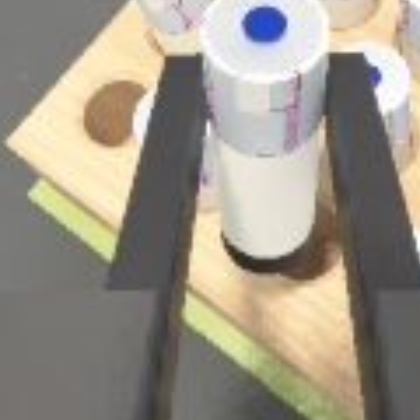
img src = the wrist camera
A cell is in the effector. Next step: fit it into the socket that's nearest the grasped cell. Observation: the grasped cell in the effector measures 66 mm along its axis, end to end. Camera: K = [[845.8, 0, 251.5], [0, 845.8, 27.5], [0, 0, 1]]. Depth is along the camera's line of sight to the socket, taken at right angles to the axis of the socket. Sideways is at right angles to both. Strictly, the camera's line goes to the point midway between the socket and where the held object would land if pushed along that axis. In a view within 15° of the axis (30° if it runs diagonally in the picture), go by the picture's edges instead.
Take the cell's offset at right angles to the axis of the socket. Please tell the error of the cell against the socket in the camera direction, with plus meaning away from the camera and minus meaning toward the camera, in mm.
-5.7 mm

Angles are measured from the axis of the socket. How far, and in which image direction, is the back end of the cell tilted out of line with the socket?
11° to the right

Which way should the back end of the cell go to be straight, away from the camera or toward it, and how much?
Toward the camera, 5 degrees.

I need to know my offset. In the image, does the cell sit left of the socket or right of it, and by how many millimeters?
Left of it, 6.7 mm
